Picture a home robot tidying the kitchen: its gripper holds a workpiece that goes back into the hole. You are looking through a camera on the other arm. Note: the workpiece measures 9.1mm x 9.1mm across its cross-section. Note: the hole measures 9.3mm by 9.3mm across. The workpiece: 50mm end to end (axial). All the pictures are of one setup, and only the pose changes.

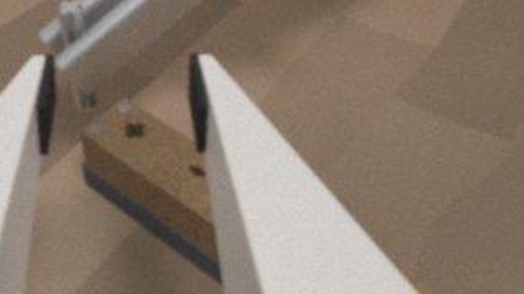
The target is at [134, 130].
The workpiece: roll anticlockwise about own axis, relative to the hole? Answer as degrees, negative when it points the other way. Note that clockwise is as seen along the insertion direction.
1

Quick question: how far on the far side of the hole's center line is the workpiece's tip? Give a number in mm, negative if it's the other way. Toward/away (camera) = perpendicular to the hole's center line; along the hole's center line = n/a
19.8

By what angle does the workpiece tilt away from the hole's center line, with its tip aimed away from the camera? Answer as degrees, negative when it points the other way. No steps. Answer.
0

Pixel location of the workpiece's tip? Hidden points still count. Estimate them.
[86, 102]

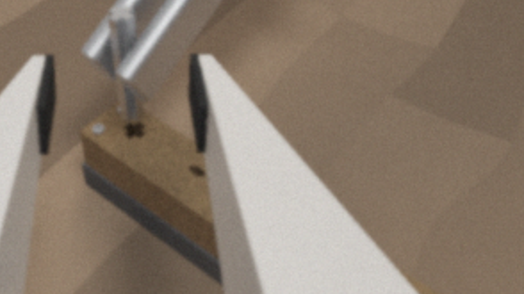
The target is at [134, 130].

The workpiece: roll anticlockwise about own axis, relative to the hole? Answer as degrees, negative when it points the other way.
0

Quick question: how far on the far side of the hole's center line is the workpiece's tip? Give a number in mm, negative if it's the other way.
0.0

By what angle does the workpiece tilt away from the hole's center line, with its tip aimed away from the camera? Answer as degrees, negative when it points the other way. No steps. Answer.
0

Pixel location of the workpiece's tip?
[132, 114]
